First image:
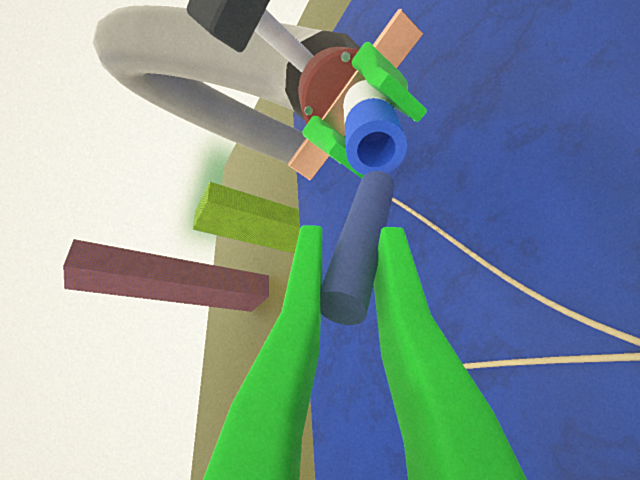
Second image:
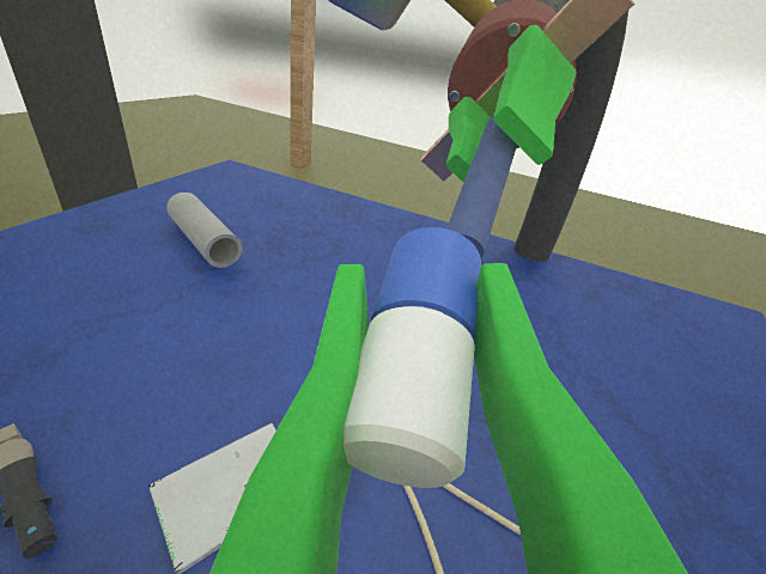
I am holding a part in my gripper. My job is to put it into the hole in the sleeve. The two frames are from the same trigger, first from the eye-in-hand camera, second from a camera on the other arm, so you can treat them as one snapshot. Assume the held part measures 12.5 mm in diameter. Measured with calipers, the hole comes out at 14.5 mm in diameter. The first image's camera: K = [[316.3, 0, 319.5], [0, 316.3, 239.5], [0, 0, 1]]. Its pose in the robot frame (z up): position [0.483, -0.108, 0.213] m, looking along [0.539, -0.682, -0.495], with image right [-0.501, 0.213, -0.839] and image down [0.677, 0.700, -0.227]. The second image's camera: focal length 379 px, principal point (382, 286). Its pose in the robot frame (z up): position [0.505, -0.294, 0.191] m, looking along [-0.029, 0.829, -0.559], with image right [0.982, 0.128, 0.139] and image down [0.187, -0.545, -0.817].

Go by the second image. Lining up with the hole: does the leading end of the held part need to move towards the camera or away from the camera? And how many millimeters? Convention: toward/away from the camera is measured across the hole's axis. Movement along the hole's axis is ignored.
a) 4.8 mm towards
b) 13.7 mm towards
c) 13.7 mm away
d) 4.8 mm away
a
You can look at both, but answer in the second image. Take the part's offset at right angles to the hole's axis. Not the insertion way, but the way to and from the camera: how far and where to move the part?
4.8 mm closer to the camera
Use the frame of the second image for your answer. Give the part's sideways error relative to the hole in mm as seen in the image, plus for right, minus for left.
+6.3 mm
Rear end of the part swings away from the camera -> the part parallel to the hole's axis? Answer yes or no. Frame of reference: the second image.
yes
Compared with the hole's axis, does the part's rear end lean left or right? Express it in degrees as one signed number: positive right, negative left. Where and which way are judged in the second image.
8
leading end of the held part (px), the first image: (377, 186)
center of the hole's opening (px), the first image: (376, 150)
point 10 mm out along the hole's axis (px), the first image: (378, 162)
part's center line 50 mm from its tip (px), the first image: (346, 288)
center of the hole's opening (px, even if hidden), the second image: (435, 262)
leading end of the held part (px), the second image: (462, 248)
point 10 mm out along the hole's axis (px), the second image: (440, 238)
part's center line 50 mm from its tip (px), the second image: (499, 139)
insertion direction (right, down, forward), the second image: [-0.23, 0.71, -0.66]
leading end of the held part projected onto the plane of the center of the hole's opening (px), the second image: (457, 279)
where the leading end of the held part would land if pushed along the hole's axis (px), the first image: (374, 168)
